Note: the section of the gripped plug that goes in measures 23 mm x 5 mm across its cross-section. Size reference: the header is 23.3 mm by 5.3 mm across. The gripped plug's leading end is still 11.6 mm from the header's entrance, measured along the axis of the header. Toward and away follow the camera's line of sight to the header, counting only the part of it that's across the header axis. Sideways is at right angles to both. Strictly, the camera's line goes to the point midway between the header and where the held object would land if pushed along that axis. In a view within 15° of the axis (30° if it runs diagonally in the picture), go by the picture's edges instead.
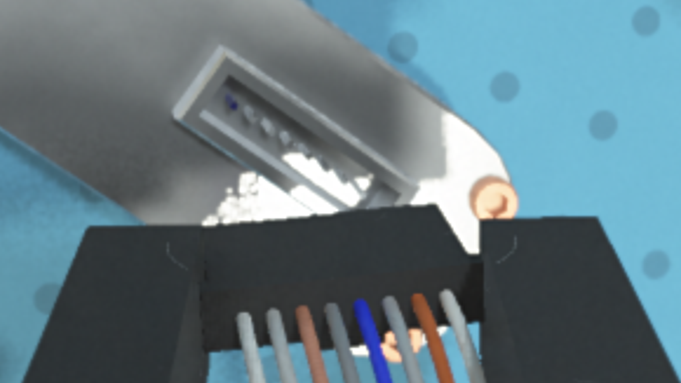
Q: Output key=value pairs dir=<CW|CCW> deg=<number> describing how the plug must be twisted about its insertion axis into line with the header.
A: dir=CW deg=40
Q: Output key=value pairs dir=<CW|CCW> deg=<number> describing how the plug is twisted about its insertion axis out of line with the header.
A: dir=CCW deg=40
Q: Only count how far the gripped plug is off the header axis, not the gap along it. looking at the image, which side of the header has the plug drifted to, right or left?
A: left
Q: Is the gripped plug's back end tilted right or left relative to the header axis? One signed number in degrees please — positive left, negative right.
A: 5
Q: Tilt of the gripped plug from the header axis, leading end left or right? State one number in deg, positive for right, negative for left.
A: 5
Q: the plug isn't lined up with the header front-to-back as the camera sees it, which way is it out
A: back, away from the camera
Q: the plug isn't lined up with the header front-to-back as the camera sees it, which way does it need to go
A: forward, toward the camera
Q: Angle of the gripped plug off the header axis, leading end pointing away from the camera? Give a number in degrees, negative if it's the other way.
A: -1
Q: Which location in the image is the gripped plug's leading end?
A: x=320, y=236
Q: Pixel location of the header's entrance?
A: x=302, y=155
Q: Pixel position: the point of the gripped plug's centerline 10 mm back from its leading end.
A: x=337, y=284
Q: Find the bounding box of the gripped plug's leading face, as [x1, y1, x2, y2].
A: [200, 200, 438, 273]
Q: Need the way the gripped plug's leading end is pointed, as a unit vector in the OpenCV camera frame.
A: [-0.11, -0.14, 0.98]
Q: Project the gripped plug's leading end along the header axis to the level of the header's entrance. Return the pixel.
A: x=297, y=197
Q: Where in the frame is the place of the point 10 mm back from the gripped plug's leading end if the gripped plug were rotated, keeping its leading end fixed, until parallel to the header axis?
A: x=344, y=277
